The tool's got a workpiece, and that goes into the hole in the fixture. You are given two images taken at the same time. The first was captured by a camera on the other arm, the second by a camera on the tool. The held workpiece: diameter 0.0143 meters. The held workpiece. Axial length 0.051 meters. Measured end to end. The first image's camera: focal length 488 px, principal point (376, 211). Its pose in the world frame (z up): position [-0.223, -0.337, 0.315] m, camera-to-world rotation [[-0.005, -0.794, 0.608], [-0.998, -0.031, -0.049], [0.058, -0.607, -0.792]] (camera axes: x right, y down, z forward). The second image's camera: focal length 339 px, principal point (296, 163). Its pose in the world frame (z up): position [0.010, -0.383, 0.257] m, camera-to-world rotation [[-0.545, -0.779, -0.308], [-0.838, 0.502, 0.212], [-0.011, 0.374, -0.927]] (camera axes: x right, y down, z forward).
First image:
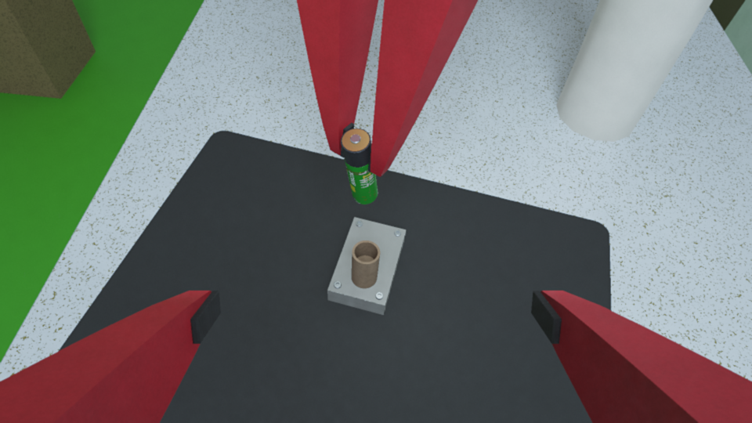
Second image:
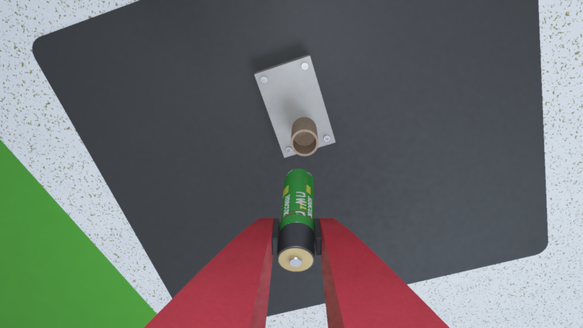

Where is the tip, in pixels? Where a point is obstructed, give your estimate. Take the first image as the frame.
(365, 193)

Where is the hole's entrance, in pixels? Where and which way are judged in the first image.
(366, 252)

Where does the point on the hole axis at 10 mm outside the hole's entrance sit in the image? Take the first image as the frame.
(366, 243)

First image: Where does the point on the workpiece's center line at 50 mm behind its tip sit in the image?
(355, 139)

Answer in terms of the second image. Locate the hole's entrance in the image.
(304, 143)

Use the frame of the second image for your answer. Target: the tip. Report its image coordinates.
(298, 180)

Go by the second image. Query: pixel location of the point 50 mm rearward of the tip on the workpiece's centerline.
(295, 260)

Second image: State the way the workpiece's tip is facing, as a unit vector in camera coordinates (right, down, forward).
[0.03, -0.56, 0.83]

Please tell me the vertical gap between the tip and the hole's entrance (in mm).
57.3 mm

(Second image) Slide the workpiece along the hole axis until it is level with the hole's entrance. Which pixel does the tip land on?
(299, 143)

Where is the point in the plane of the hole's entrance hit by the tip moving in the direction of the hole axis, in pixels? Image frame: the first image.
(361, 249)

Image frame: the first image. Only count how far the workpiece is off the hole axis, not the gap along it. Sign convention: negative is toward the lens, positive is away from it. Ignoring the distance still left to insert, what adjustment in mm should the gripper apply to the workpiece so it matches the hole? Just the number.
-1.7

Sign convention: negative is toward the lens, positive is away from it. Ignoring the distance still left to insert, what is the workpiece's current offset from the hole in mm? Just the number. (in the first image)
1.7

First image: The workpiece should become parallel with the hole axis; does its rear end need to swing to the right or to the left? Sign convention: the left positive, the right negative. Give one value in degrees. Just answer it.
-7

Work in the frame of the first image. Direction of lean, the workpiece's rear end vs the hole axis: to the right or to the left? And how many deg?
left, 7°

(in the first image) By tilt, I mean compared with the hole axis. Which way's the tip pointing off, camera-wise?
Away from the camera.

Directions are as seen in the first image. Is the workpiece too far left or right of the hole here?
left

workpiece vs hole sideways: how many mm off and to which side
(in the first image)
3.1 mm, left

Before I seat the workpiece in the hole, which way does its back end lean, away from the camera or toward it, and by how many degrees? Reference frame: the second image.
Away from the camera, by 12 degrees.
